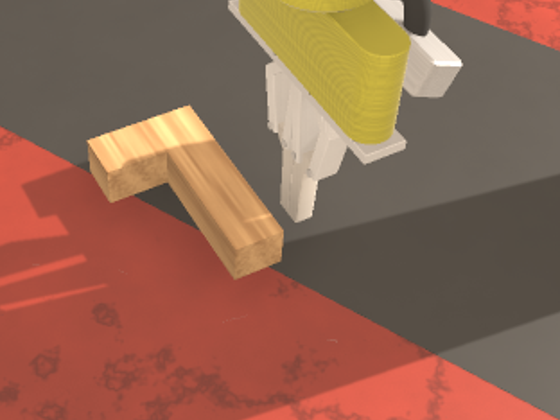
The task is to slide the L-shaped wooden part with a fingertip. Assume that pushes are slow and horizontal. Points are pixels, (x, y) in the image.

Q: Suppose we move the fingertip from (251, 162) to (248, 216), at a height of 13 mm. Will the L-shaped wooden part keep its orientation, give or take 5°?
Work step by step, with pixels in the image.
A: In the image, it goes mostly down.
The center of mass is at (189, 181).
The push's line passes right of the center of mass.
Pushing down, right of the center of mass, turns it clockwise.
Answer: No
